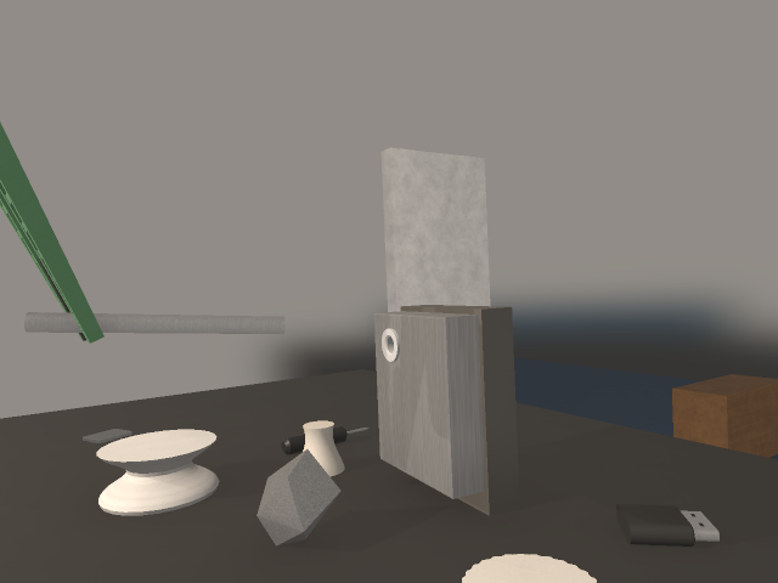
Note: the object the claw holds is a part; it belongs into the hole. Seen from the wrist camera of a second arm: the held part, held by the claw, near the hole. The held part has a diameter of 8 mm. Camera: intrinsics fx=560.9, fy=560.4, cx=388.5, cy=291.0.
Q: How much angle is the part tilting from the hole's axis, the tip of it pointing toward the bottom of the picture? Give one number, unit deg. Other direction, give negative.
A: 5
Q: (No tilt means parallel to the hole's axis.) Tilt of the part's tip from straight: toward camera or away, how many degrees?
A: Toward, 9°
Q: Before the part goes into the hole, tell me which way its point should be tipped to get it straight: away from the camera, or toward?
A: Away
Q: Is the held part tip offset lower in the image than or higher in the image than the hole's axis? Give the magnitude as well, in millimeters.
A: Higher, 14 mm
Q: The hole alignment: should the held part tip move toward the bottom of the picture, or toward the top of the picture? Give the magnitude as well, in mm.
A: Down, 14 mm
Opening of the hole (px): (389,345)
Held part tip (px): (284,325)
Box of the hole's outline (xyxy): [385, 336, 393, 353]
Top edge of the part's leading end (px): (284,316)
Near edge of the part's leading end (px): (285,324)
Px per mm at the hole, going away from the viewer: 0.9
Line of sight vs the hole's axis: 62 deg
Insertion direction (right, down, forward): [0.88, -0.04, 0.47]
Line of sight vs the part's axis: 82 deg
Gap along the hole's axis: 54 mm
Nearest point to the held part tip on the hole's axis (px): (285,355)
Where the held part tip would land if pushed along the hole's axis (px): (388,317)
